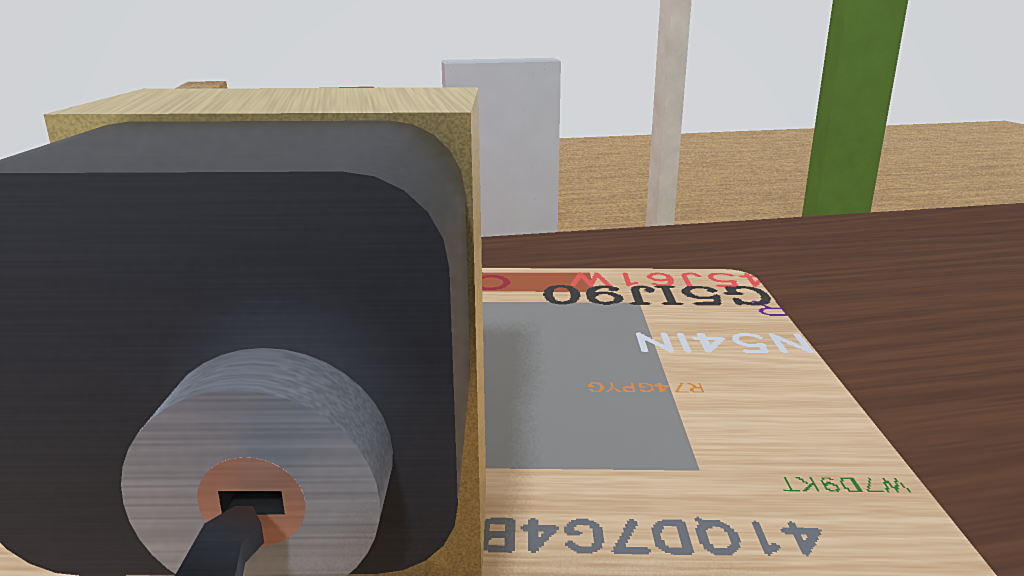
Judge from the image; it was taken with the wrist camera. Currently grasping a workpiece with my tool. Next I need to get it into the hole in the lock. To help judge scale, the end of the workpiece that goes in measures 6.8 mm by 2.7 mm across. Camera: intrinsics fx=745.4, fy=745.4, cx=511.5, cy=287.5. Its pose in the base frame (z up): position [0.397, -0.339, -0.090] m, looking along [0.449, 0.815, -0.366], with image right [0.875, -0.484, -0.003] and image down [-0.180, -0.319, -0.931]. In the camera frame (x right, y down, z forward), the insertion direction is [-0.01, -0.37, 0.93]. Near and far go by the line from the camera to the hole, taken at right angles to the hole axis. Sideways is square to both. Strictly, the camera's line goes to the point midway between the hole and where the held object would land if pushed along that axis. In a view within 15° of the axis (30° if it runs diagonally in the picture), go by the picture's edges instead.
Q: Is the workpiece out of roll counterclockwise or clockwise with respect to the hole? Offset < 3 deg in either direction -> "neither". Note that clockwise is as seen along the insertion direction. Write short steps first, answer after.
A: Across its tip, its midline runs from (236, 515) to (254, 515)
Matched to the hole, that would run from (236, 515) to (254, 515)
So it's rolled about 0°
Final answer: neither
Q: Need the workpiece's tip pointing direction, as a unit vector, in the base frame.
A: [0.48, 0.88, 0.01]
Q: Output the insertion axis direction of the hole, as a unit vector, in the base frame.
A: [0.48, 0.88, 0.00]
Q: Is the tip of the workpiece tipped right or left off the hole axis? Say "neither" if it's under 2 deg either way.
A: neither
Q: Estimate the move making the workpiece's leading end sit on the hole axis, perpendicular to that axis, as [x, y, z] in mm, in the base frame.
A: [0.0, 0.0, 0.0]
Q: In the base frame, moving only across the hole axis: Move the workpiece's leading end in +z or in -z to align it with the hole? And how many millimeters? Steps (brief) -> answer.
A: Move right ≈ 0.0 mm, along [0.77, -0.42, -0.48]
Move away from the camera ≈ 0.0 mm, along [-0.42, 0.23, -0.88]
z: 0.0 × -0.48 + 0.0 × -0.88 = 0.0 mm
Final answer: 0.0 mm
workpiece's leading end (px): (245, 515)
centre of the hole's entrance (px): (251, 502)
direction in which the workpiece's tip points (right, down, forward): [0.00, -0.38, 0.93]
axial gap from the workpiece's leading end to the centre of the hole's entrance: 2.3 mm
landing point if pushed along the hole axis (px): (251, 502)
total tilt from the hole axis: 1 deg
